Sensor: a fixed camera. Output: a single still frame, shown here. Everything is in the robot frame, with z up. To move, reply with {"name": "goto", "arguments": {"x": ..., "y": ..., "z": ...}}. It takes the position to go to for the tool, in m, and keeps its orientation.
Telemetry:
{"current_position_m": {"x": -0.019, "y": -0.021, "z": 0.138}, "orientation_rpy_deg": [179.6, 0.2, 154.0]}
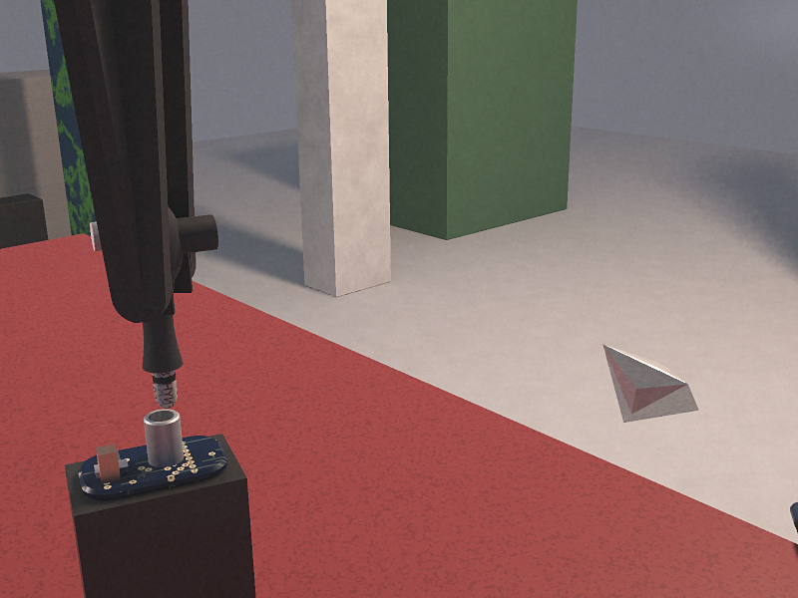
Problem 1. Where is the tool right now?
{"x": -0.019, "y": -0.021, "z": 0.138}
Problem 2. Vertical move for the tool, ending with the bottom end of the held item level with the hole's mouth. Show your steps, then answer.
Now at {"x": -0.019, "y": -0.021, "z": 0.138}
Move by {"x": 0.000, "y": 0.000, "z": -0.002}
x: -0.019 + 0.000 = -0.019
y: -0.021 + 0.000 = -0.021
z: 0.138 - 0.002 = 0.136
Final answer: {"name": "goto", "arguments": {"x": -0.019, "y": -0.021, "z": 0.136}}
